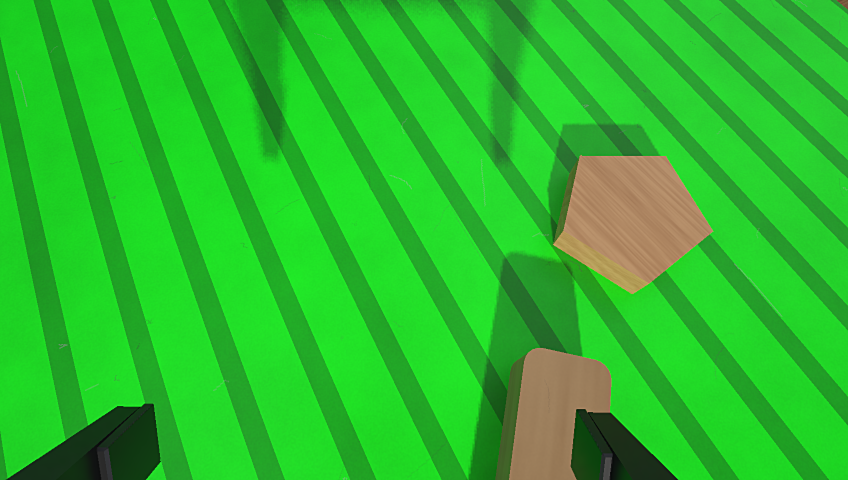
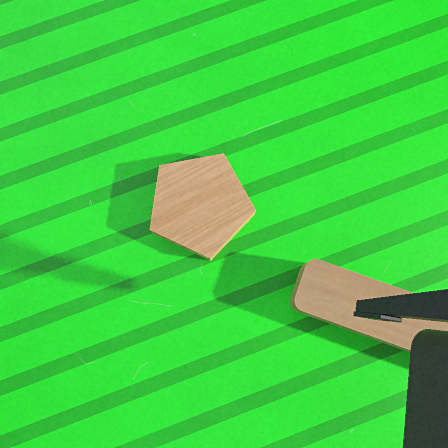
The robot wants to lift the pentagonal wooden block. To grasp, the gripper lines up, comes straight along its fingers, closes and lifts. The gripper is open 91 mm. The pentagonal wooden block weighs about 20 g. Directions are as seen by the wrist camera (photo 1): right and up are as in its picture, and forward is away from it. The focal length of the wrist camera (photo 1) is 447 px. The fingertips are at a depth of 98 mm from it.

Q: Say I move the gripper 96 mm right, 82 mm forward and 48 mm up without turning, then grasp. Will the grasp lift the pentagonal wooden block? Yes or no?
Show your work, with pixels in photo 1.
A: Open fingertips: [518, 225] and [743, 228]
Their height above the table: 11 mm
Way in: clear.
The fingers overlap it by 9 mm from their tips.
Width at the pads: 58 mm
Once gripped, the pads press on it head-on.
Weight: about 20 g
Center of mass: [626, 217]
The pads can hold that.
Answer: Yes

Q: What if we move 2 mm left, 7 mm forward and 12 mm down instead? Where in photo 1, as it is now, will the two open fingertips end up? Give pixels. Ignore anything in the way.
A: [167, 471] and [554, 476]

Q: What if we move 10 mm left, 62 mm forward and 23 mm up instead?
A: [234, 293] and [487, 296]
